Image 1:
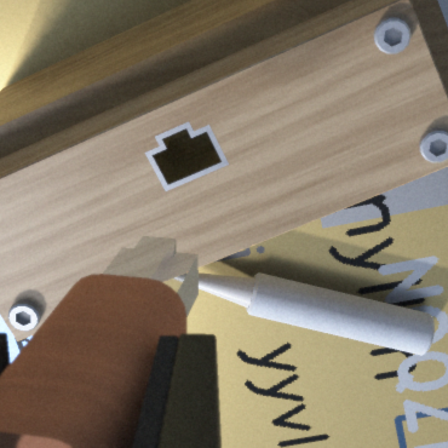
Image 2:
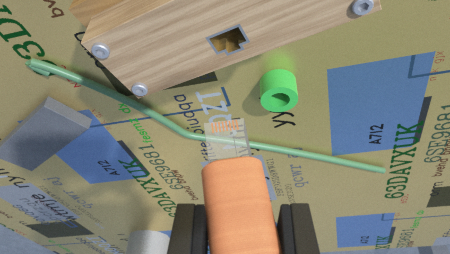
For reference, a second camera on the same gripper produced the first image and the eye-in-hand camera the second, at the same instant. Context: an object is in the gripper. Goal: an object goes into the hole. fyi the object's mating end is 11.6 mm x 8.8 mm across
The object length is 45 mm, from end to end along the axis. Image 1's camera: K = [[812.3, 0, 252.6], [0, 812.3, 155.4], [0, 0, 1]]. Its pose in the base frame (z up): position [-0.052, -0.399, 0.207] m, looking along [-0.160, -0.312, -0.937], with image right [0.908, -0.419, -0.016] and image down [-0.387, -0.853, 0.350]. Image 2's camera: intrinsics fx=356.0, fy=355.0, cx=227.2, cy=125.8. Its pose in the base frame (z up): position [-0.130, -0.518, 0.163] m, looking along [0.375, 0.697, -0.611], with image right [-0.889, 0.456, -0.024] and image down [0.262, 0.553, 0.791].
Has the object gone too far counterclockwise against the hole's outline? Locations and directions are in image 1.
No
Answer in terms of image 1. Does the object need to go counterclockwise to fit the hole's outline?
Yes
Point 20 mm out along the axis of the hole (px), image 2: (226, 77)
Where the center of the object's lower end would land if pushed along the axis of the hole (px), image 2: (227, 35)
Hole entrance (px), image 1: (187, 158)
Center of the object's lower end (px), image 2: (224, 126)
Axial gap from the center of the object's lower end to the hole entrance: 42.2 mm
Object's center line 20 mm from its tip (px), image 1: (116, 342)
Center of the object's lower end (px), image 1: (160, 270)
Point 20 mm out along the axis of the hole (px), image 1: (176, 199)
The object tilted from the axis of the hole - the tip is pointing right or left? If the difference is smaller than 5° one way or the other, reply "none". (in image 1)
Right
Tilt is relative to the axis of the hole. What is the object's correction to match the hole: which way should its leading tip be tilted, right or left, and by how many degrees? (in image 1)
Left, 9.2 degrees
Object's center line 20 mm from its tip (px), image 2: (234, 187)
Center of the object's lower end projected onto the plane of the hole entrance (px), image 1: (187, 167)
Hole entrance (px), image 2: (227, 39)
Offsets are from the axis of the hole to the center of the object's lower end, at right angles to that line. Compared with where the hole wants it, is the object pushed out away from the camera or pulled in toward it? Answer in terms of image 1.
Pushed out
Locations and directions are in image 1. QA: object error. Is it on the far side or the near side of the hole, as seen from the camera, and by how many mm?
Far side, 1.8 mm
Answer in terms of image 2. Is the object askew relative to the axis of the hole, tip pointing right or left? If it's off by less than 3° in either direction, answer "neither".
Left
